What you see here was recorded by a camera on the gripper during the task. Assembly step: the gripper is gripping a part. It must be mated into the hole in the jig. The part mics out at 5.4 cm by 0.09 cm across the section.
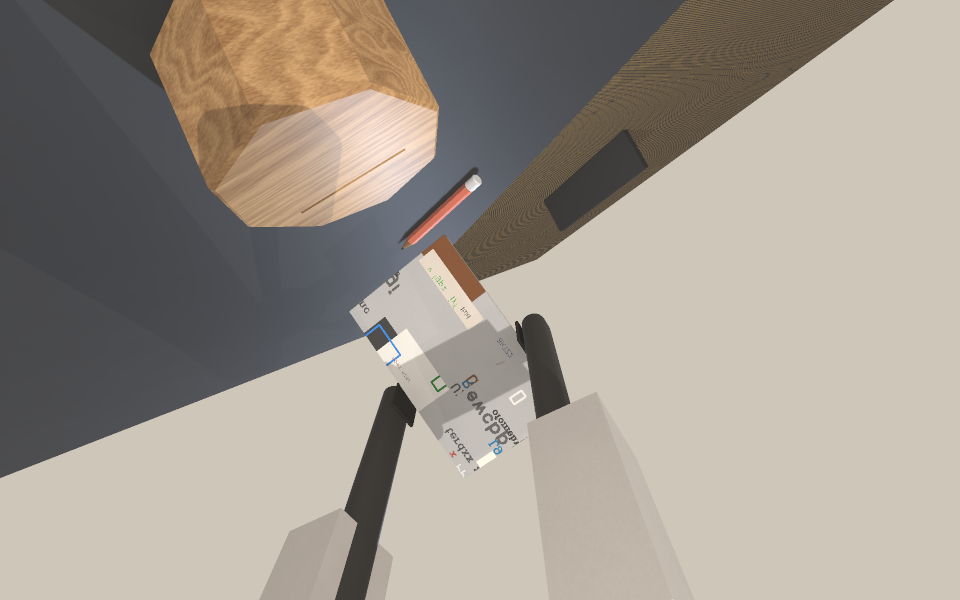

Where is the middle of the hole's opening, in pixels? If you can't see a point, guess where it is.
[351, 181]
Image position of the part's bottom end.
[395, 273]
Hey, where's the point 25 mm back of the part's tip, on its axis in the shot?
[429, 322]
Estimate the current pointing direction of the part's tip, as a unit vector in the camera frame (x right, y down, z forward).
[-0.58, -0.81, 0.09]
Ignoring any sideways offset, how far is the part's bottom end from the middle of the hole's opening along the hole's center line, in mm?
45.7 mm
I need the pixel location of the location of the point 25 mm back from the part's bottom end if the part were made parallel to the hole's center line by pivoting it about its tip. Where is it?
[421, 326]
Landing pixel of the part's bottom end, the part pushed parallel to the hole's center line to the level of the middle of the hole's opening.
[350, 180]
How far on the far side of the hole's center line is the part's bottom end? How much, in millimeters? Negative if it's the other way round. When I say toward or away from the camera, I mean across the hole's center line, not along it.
-1.2
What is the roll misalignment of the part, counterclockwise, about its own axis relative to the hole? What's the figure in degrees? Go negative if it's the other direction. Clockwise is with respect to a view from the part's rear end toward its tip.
3
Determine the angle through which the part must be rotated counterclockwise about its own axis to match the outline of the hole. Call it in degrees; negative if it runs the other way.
-3
